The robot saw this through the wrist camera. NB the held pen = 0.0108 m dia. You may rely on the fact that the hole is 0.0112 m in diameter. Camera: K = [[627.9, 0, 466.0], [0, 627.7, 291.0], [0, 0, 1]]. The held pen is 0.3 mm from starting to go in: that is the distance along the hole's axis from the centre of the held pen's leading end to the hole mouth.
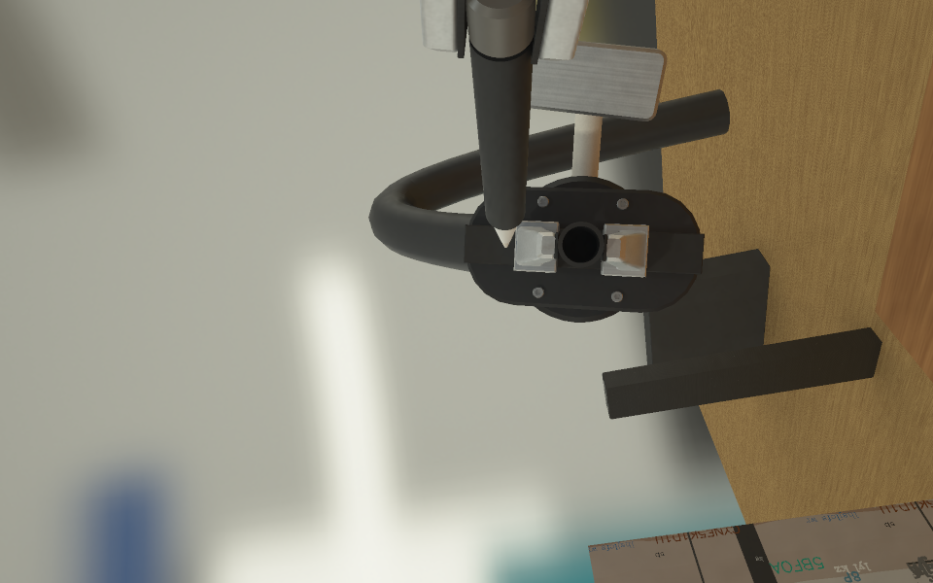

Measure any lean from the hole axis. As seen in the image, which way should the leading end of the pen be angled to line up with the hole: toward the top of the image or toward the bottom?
top

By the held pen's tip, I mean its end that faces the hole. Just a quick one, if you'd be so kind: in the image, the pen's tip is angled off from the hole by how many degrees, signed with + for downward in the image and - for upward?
+20°

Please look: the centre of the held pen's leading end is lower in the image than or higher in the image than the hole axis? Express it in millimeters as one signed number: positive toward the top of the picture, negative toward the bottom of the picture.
-0.4

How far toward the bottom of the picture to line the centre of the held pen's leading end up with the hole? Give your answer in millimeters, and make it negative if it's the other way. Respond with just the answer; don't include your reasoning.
-0.4

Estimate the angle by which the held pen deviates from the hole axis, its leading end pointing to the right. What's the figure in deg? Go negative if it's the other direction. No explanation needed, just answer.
-6

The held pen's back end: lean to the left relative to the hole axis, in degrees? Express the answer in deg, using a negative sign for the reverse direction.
-6
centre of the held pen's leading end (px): (505, 246)
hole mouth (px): (580, 244)
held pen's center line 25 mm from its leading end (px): (505, 213)
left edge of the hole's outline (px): (562, 244)
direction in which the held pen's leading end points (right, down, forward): [0.07, 0.29, 0.95]
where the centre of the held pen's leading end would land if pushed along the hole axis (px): (506, 246)
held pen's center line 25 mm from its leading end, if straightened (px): (495, 245)
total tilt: 21°
